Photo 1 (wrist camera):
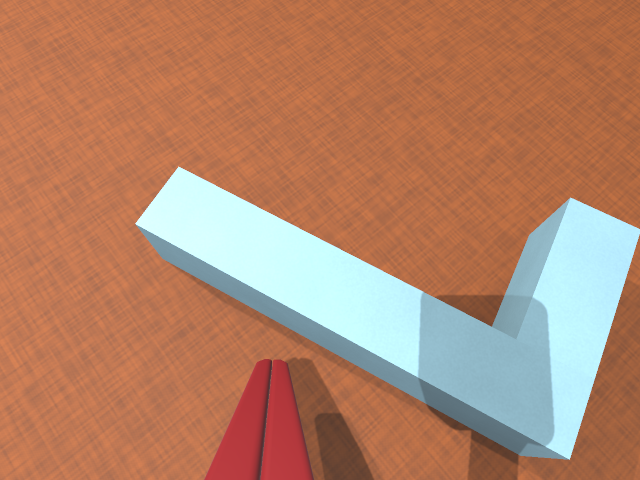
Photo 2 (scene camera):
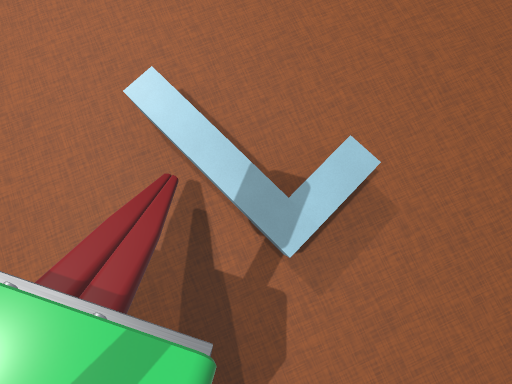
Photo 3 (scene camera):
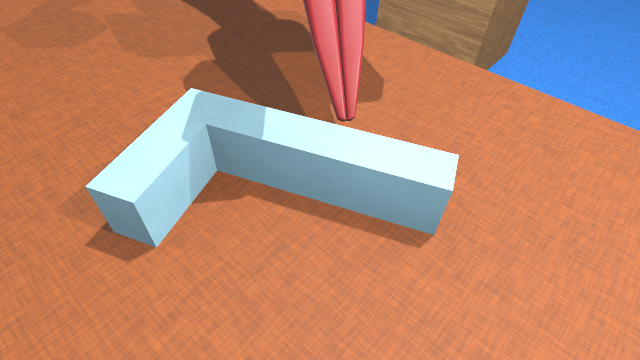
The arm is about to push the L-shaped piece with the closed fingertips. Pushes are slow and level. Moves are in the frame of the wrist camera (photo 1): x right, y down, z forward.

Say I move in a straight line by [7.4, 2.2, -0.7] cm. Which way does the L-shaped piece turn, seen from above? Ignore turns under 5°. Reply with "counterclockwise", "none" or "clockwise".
none

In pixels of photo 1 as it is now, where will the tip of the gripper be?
[530, 448]
